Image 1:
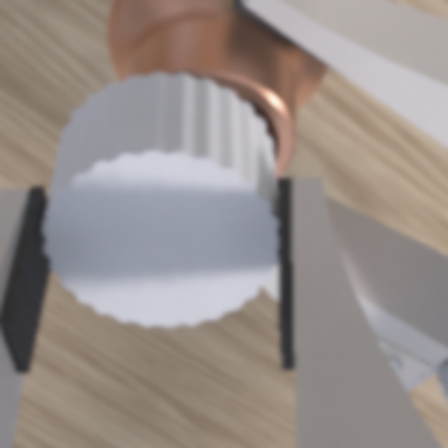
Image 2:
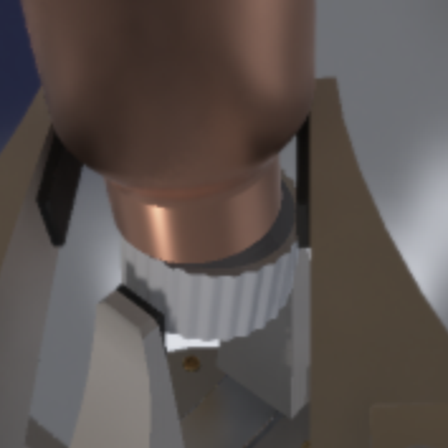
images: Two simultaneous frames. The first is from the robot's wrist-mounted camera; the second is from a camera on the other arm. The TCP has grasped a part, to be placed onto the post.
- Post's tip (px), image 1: [205, 141]
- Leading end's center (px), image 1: [165, 163]
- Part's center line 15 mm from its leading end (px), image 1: [162, 229]
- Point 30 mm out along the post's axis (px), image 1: [186, 293]
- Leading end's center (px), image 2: [213, 205]
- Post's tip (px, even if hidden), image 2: [196, 200]
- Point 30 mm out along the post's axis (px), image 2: [212, 309]
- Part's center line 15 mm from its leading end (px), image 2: [207, 260]
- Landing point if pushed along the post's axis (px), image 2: [209, 178]
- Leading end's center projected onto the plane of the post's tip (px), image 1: [170, 133]
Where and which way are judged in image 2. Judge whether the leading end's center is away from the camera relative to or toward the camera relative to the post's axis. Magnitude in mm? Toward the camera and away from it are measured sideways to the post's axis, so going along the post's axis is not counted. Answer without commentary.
Away, 5 mm
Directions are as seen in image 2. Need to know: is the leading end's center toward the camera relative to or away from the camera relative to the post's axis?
Away
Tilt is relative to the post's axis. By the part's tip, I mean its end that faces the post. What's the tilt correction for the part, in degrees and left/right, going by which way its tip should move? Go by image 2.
8.8° left
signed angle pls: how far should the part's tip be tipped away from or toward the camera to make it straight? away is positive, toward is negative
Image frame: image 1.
-7.9°
